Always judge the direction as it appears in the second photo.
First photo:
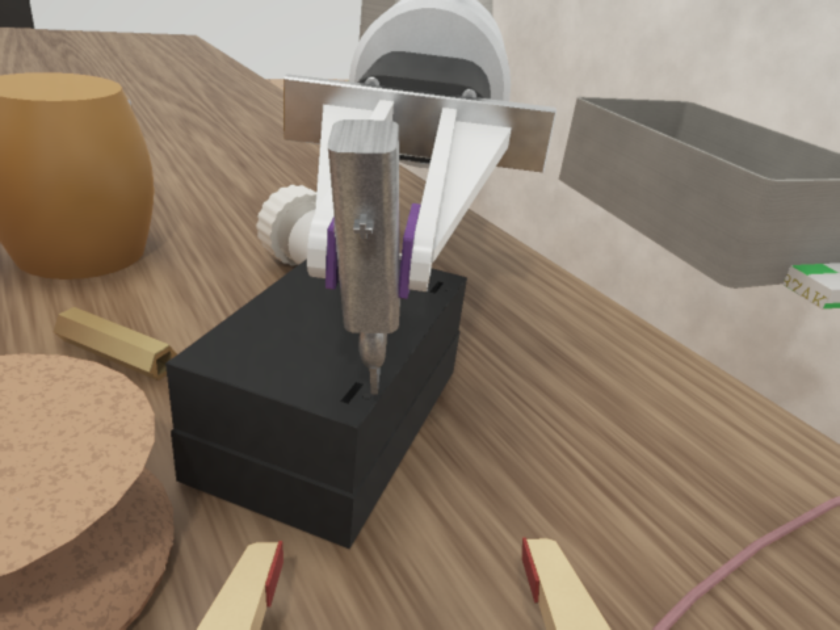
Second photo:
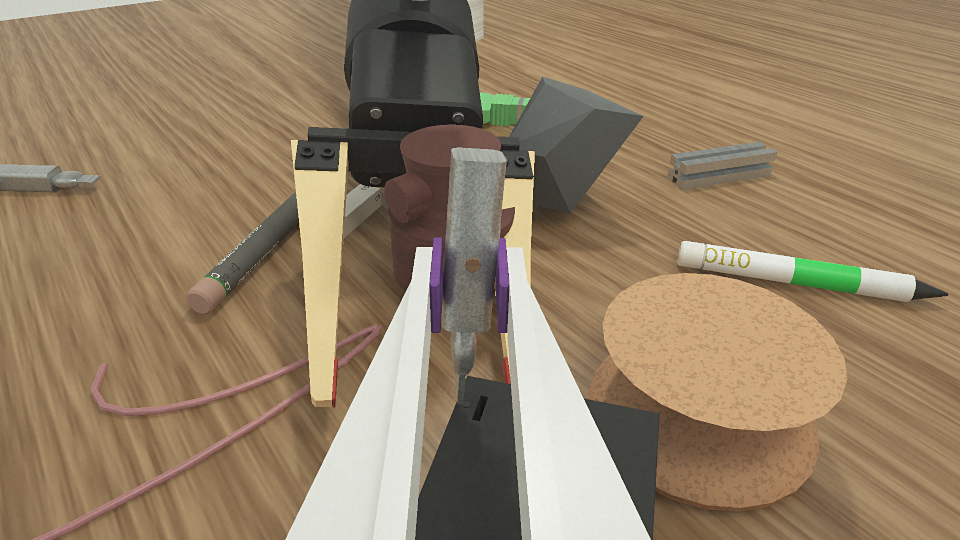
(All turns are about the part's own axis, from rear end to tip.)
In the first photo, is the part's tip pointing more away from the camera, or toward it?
away
